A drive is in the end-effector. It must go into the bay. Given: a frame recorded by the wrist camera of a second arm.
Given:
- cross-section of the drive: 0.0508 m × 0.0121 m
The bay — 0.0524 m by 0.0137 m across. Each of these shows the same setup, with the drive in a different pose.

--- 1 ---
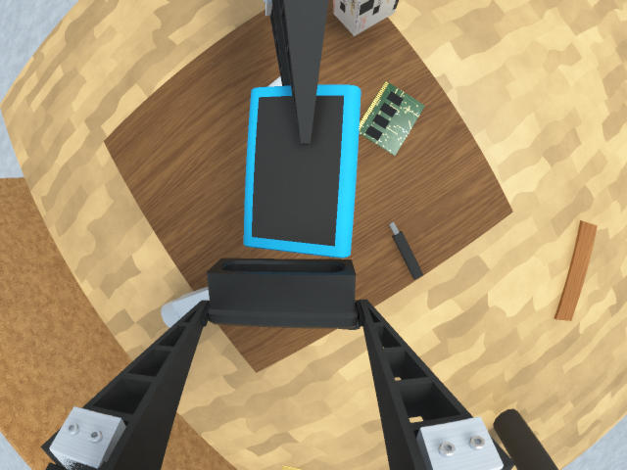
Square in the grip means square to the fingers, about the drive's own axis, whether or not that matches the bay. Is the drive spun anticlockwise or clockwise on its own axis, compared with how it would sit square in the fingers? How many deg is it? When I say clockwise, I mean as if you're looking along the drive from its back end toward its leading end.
clockwise, 25 deg
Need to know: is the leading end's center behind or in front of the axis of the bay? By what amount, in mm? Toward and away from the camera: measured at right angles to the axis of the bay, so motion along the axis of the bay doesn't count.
behind, 10 mm
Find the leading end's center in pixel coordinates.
(295, 249)
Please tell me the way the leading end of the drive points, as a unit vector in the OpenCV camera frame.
[-0.06, 0.98, 0.17]

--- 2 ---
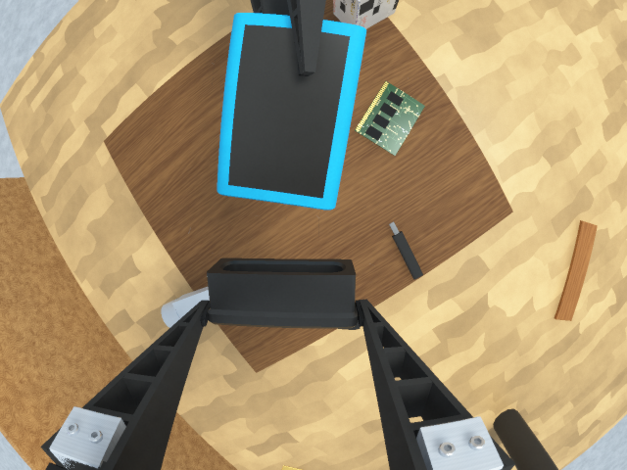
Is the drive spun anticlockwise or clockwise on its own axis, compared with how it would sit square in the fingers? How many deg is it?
clockwise, 27 deg
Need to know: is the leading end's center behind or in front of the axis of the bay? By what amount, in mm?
behind, 3 mm
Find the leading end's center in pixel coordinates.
(275, 198)
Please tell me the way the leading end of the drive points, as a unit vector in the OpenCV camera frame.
[-0.15, 0.89, 0.43]

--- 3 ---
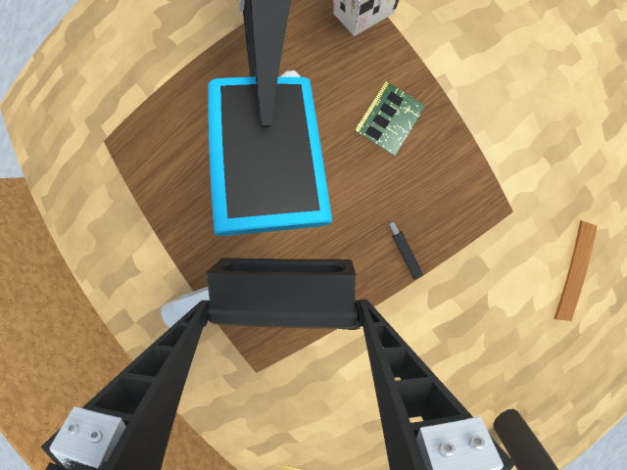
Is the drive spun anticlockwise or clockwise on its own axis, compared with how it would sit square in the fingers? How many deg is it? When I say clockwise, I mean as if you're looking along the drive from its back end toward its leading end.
anticlockwise, 3 deg
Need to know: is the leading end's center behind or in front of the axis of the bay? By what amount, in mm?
behind, 1 mm
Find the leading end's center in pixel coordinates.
(274, 229)
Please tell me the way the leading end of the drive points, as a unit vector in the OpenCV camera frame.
[0.14, 0.98, -0.14]

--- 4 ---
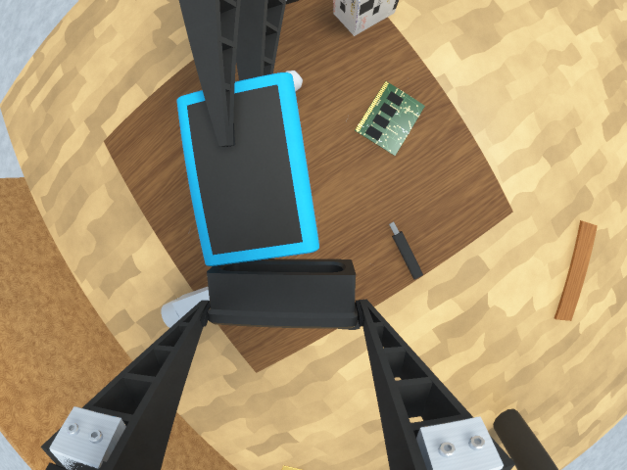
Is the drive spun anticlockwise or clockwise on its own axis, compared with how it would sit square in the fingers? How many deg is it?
anticlockwise, 21 deg
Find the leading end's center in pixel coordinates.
(261, 256)
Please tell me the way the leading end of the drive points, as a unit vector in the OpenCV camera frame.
[0.15, 0.97, 0.20]

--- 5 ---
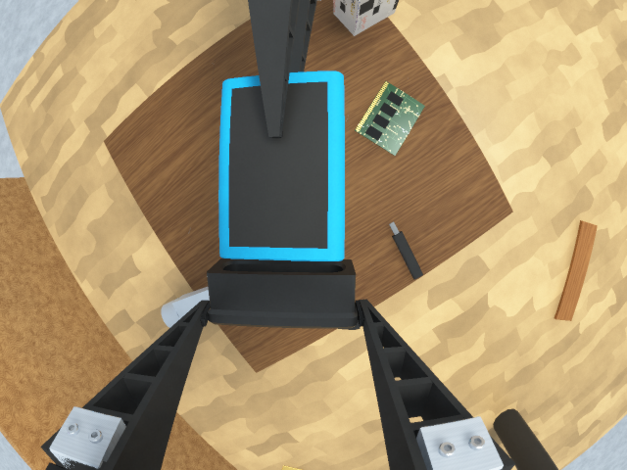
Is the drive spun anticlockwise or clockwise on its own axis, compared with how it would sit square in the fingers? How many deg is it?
0 deg
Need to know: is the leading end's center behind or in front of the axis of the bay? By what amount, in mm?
in front, 9 mm
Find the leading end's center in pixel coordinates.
(280, 258)
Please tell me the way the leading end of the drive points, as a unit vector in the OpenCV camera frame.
[0.00, 1.00, 0.09]

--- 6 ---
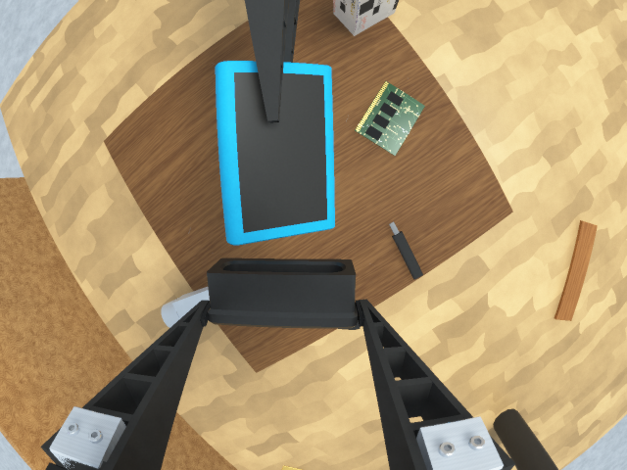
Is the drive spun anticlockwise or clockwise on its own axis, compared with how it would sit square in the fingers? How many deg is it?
anticlockwise, 28 deg
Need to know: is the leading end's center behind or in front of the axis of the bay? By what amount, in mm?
behind, 8 mm
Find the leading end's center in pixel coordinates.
(282, 233)
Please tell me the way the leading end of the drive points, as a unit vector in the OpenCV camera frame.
[0.03, 0.95, 0.30]

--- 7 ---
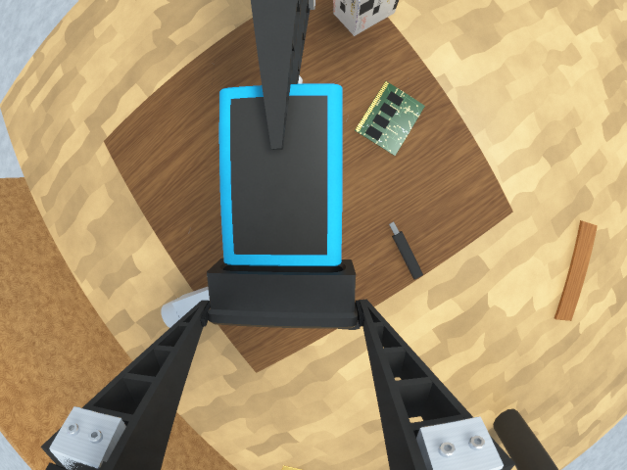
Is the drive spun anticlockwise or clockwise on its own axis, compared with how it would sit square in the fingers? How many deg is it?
0 deg
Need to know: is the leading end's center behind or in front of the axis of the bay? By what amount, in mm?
0 mm
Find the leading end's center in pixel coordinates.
(281, 262)
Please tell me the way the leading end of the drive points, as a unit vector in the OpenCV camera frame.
[0.00, 0.98, 0.20]

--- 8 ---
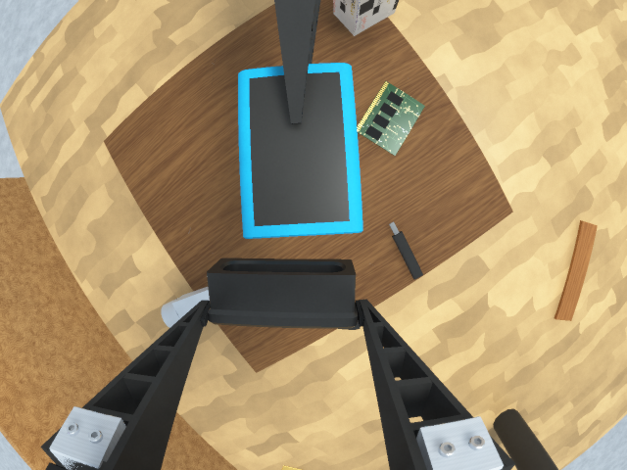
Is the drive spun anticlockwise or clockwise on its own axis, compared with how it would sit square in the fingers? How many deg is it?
0 deg
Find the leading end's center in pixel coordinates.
(303, 235)
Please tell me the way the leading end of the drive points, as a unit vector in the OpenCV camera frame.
[0.05, 1.00, 0.07]
